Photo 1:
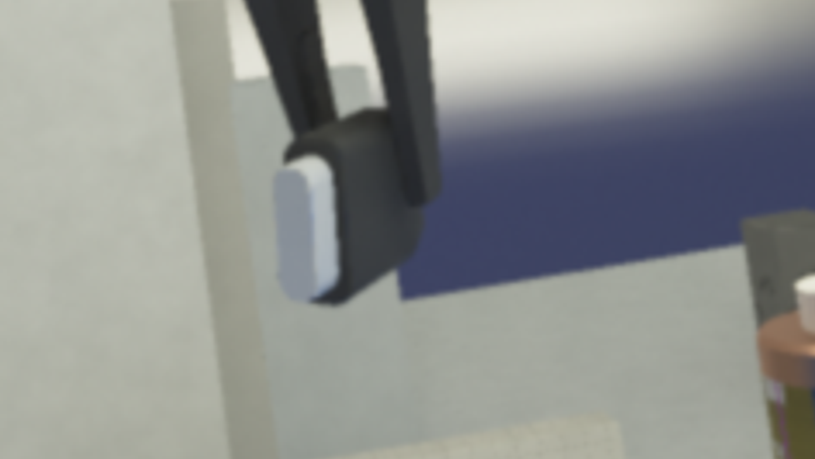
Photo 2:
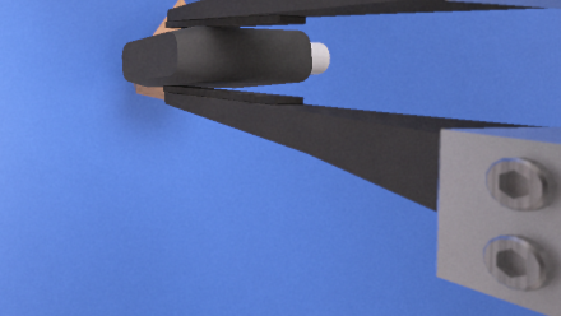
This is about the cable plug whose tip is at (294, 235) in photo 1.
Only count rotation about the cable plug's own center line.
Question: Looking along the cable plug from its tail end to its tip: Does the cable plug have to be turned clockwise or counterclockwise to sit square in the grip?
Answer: clockwise
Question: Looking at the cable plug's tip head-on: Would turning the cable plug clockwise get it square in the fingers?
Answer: no
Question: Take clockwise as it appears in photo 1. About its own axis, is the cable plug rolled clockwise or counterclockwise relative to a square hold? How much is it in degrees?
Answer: 7 degrees clockwise
